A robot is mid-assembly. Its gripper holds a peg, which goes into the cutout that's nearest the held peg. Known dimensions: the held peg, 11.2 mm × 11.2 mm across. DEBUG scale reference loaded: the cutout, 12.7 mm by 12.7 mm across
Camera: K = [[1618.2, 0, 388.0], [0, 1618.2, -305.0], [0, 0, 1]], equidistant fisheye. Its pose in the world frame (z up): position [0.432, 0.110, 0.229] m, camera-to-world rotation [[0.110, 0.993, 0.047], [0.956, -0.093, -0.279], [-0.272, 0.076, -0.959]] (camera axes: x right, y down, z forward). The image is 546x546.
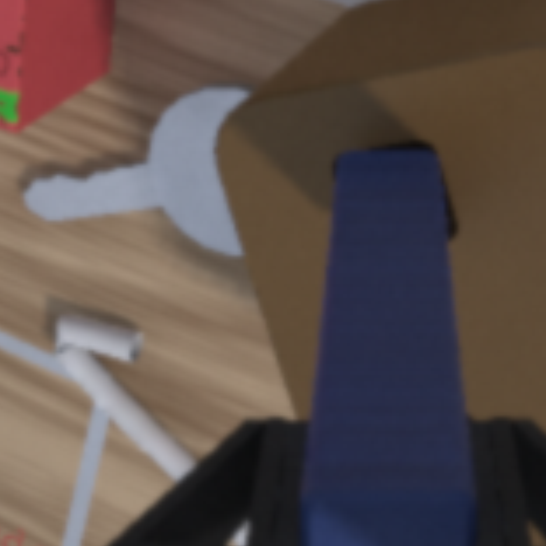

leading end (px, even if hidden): (388, 197)
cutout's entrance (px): (394, 198)
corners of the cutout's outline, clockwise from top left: (327, 155), (433, 136), (462, 240), (357, 256)
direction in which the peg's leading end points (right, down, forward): [0.00, 0.00, 1.00]
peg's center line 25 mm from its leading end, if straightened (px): (318, 289)
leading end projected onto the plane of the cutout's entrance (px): (392, 191)
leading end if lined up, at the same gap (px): (390, 204)
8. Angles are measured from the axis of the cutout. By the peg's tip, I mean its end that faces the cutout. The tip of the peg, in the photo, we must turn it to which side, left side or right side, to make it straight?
right
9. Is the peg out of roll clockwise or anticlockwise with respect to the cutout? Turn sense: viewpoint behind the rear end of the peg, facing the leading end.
clockwise
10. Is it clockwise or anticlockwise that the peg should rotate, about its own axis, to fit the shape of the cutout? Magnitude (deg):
15° anticlockwise
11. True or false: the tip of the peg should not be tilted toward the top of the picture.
False
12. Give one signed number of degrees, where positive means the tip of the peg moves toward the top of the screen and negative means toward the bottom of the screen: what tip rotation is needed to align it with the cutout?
5
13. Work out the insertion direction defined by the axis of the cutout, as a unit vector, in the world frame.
[0.00, 0.00, -1.00]
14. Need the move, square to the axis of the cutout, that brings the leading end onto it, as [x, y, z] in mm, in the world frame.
[0.8, 0.1, 0.0]
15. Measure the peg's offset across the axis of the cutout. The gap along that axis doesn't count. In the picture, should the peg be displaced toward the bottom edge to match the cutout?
Yes
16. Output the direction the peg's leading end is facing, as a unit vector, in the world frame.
[0.05, -0.28, -0.96]
